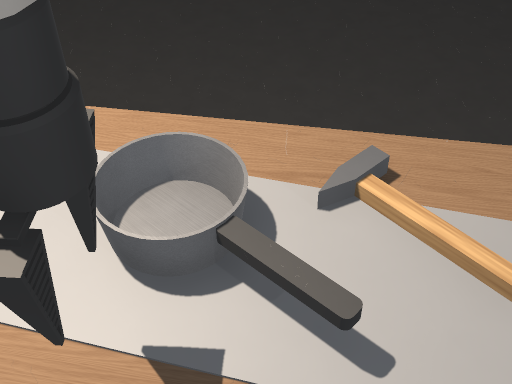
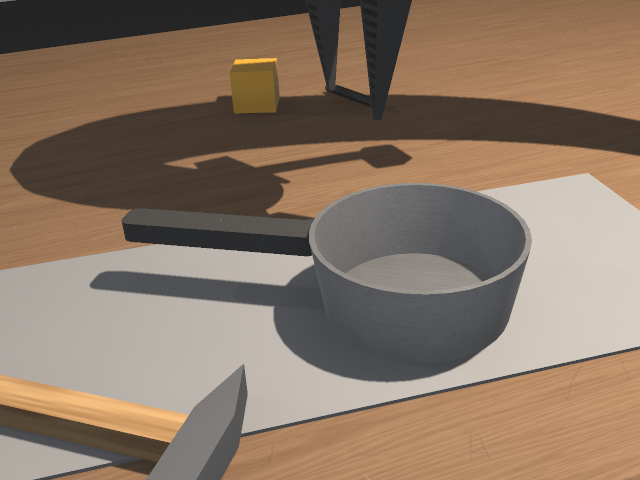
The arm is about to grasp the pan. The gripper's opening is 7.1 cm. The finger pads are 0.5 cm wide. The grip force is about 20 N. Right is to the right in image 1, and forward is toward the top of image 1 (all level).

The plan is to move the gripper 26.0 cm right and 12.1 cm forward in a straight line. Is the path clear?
Yes.
